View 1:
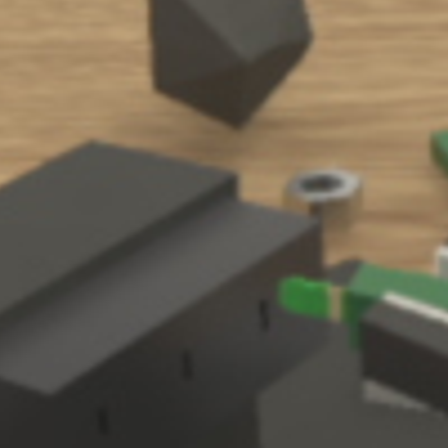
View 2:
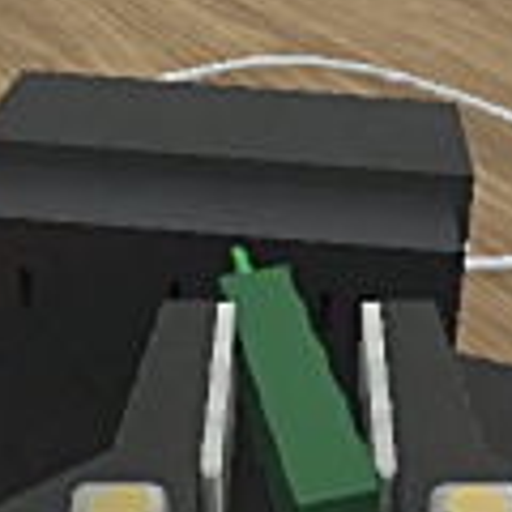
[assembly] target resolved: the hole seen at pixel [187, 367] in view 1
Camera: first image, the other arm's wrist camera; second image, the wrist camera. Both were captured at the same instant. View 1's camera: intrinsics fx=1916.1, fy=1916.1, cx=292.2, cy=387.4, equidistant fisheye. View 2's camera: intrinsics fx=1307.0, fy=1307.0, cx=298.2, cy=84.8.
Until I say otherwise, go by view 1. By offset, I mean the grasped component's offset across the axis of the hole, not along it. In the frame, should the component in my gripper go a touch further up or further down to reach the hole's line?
down
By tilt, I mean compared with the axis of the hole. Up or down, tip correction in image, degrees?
Up 5°
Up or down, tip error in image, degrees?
Down 5°
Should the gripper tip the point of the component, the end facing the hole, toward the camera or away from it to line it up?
Away from it
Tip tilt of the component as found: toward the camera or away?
As found, the tip is tilted 15° toward the camera.
